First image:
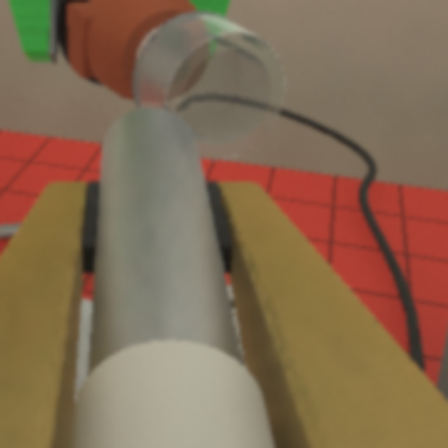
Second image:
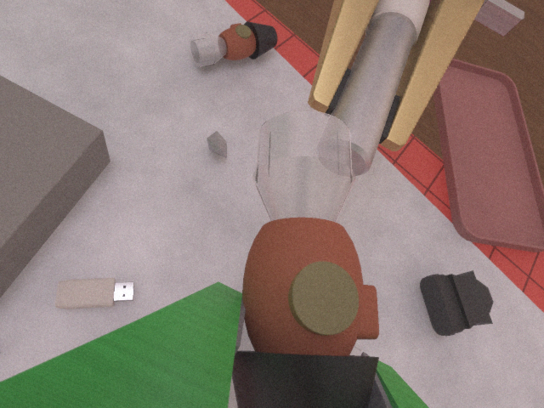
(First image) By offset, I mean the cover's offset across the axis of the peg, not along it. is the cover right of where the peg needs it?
yes

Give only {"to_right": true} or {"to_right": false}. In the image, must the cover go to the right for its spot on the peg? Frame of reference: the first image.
{"to_right": false}

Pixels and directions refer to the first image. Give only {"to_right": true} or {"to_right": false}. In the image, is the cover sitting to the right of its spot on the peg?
{"to_right": true}

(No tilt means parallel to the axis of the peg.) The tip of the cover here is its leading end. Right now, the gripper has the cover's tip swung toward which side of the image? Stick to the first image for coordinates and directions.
Right

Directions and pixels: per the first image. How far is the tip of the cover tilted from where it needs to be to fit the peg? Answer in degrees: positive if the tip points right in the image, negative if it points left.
+21°

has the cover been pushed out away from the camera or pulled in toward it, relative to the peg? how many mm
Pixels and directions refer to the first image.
pulled in toward the camera, 5.0 mm

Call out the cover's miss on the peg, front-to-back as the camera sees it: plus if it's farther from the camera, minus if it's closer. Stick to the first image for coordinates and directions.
-5.0 mm

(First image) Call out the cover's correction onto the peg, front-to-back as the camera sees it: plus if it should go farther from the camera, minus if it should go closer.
+5.0 mm
